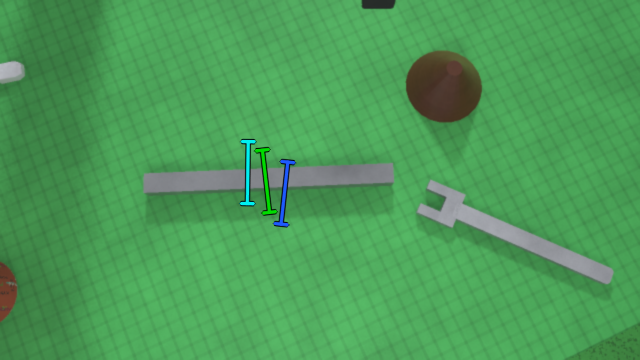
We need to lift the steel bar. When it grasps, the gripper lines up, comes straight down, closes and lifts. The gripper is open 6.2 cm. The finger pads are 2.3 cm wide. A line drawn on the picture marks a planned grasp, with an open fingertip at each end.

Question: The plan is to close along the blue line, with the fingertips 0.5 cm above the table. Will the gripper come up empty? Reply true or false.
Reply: false
